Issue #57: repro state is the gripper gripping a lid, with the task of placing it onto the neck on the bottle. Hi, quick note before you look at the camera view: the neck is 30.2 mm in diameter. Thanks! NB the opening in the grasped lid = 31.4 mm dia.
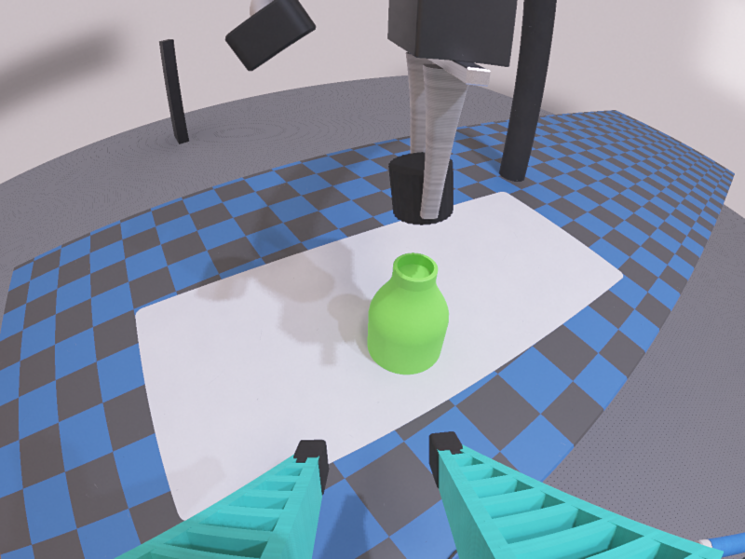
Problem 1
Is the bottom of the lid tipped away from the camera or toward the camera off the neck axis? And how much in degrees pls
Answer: 1.6° toward

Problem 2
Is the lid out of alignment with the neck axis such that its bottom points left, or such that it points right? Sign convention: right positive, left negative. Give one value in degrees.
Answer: 8.6

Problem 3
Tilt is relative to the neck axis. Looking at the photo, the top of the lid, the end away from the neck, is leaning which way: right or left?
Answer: left
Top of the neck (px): (415, 265)
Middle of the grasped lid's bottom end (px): (423, 209)
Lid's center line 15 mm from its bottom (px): (422, 187)
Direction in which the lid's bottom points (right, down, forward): [0.11, 0.78, 0.62]
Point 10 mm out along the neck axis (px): (417, 253)
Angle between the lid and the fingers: 8.0°
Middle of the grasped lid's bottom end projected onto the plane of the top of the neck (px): (415, 266)
